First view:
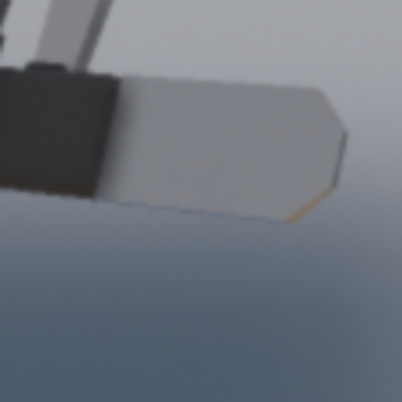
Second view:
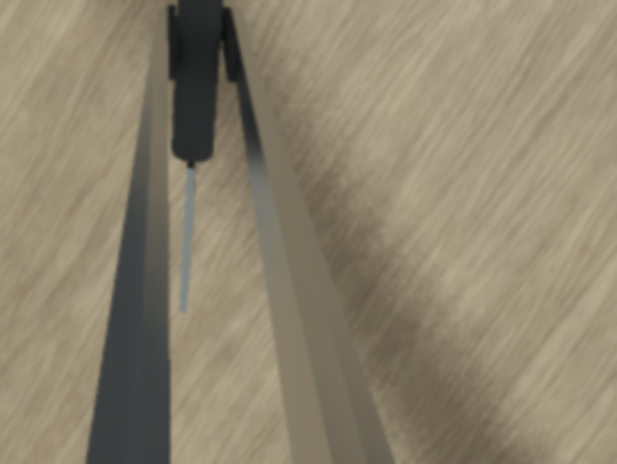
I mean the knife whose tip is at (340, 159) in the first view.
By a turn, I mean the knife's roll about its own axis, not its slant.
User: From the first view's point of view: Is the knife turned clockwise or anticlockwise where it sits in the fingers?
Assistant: anticlockwise

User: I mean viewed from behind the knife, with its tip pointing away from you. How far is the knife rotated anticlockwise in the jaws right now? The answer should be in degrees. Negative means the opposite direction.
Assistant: -7

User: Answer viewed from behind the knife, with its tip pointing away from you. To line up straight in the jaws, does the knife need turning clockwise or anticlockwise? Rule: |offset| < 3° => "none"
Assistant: anticlockwise

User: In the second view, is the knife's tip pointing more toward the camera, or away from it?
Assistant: away
